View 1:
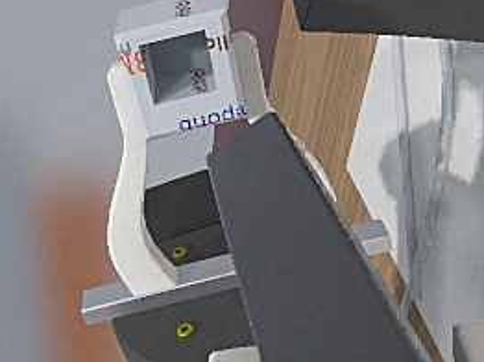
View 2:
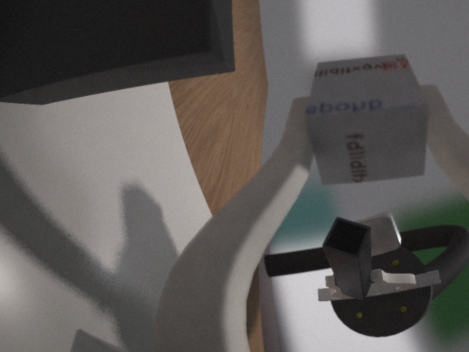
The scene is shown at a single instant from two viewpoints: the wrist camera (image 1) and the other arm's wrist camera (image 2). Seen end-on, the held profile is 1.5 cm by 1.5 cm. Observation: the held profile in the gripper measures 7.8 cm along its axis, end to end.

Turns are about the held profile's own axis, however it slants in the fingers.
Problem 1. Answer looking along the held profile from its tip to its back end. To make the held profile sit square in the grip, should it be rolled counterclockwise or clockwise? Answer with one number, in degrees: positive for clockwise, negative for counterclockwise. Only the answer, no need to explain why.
-24
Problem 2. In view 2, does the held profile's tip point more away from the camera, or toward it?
Toward
